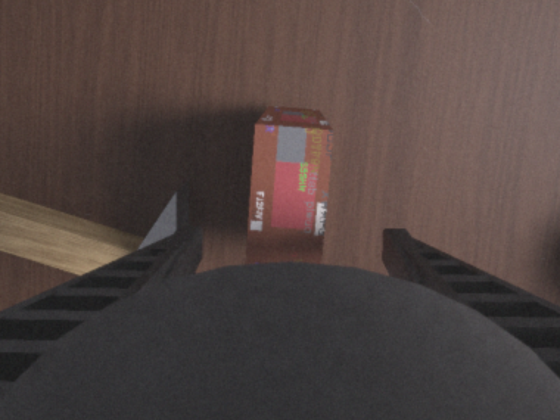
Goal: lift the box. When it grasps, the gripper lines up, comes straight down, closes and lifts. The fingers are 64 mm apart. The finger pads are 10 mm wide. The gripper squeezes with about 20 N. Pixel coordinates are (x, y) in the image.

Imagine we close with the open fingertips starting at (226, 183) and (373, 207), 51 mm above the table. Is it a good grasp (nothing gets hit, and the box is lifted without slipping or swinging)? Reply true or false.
true
